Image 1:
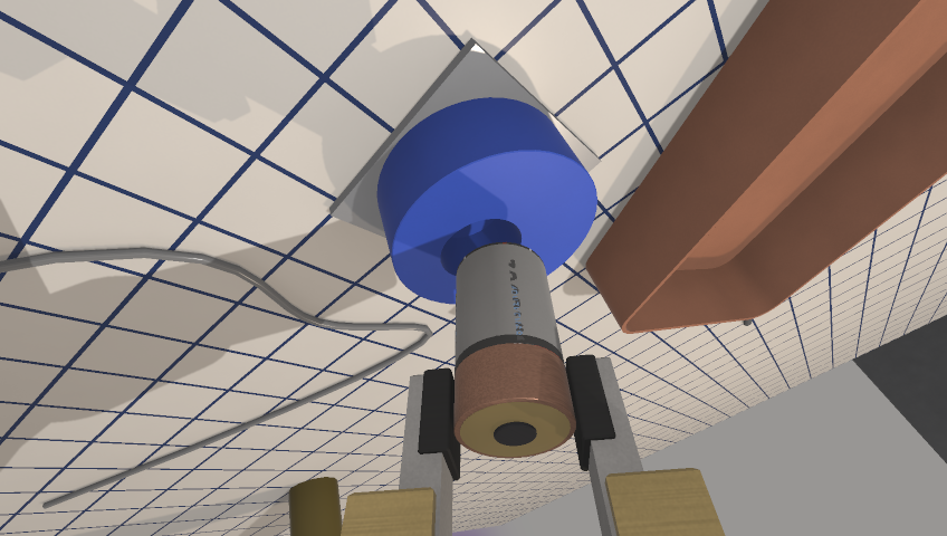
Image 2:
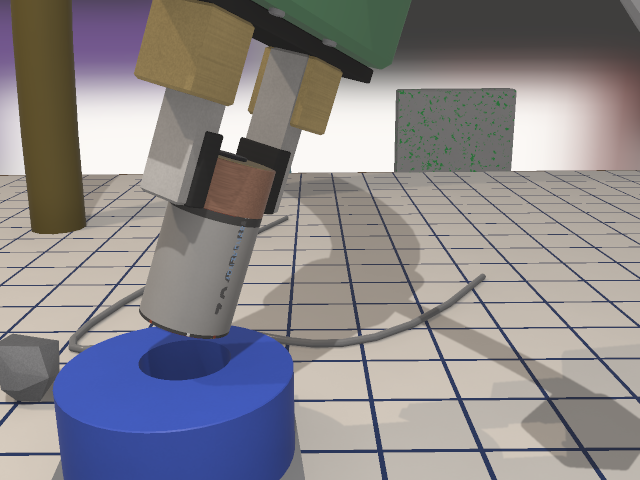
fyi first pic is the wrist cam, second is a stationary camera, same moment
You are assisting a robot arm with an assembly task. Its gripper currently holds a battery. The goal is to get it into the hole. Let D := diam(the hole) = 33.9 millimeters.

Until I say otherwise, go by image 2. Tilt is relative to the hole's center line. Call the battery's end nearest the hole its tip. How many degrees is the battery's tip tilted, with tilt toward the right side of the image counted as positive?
-18.3°
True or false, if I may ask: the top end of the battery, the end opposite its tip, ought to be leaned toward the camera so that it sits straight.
True
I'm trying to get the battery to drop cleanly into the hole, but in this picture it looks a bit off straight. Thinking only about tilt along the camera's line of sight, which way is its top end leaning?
Away from the camera
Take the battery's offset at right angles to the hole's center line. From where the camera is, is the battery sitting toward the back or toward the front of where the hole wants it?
front
